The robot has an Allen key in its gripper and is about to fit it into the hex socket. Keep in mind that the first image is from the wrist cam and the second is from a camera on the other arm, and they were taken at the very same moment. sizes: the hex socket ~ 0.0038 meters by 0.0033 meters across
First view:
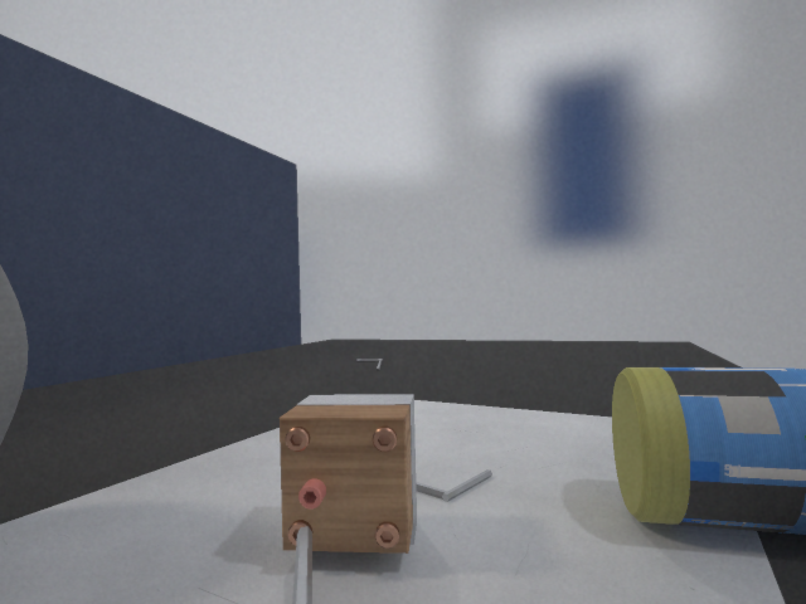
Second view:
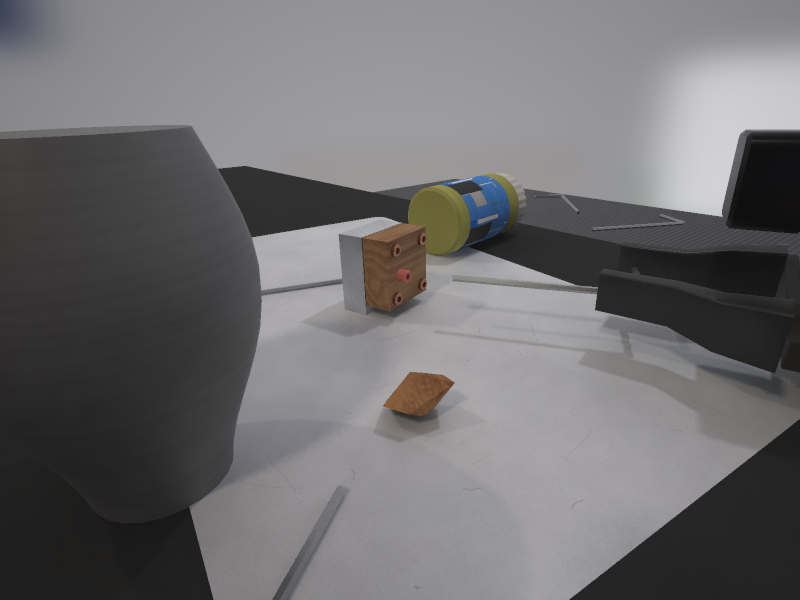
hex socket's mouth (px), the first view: (309, 497)
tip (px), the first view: (304, 533)
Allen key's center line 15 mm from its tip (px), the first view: (303, 571)
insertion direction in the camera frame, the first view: [0.09, 0.00, 1.00]
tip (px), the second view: (452, 277)
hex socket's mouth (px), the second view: (408, 276)
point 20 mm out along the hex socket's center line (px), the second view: (442, 283)
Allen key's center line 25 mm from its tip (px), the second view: (504, 282)
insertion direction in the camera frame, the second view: [-0.82, -0.20, 0.54]
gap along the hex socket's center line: 22.7 mm
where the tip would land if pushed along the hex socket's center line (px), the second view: (414, 270)
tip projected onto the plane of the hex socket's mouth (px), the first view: (330, 490)
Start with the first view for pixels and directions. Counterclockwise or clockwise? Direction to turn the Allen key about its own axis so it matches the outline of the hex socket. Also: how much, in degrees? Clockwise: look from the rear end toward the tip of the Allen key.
3 degrees clockwise
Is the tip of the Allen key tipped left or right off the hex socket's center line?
left
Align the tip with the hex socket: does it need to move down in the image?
yes
